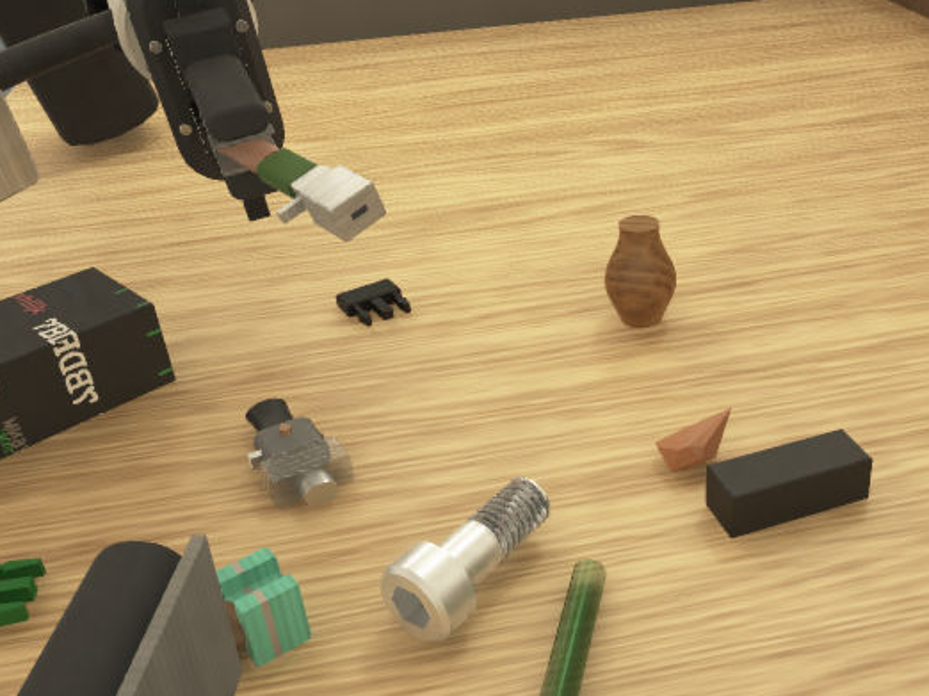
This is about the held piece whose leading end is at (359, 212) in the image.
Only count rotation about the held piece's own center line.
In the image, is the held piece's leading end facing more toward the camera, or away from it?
Toward
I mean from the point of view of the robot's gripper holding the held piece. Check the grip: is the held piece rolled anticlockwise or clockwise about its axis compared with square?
Clockwise
